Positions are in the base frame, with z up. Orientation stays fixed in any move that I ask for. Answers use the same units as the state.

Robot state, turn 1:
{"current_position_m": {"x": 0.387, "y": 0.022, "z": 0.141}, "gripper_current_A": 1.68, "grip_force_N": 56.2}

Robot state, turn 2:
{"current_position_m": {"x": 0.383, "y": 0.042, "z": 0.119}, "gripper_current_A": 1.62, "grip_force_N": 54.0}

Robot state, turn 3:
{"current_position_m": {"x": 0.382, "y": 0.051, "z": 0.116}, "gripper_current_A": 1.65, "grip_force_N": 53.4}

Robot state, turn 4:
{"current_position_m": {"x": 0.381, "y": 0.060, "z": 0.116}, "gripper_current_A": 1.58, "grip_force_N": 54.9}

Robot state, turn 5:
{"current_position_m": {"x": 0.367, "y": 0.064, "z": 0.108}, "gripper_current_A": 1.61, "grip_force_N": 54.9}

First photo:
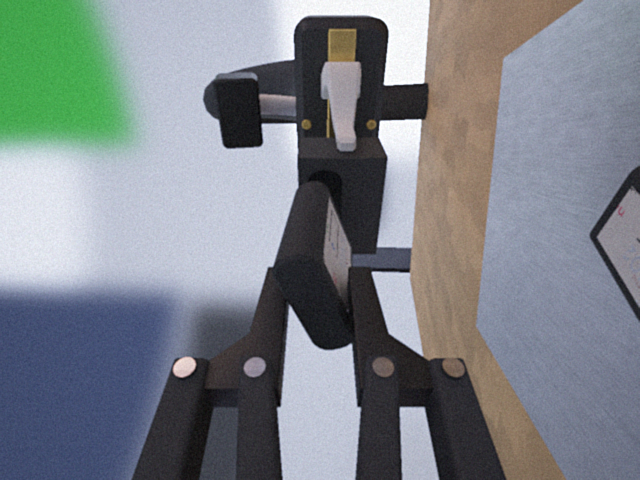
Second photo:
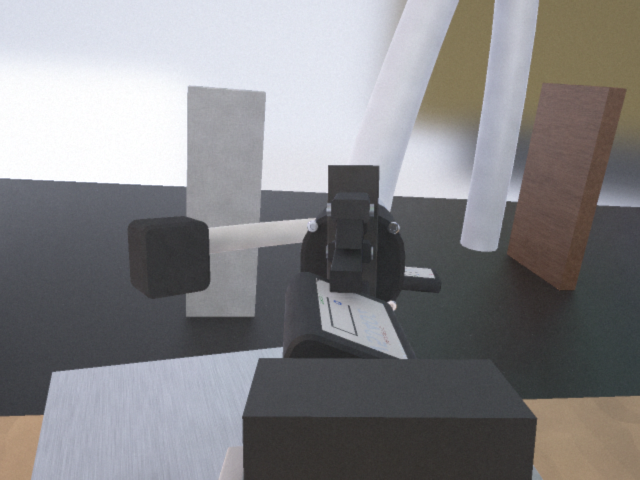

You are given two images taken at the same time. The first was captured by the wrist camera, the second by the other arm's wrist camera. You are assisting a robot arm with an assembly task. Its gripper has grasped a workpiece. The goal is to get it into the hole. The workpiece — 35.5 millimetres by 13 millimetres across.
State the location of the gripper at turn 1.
{"x": 0.387, "y": 0.022, "z": 0.141}
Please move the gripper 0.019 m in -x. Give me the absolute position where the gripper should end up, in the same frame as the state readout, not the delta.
{"x": 0.348, "y": 0.064, "z": 0.108}
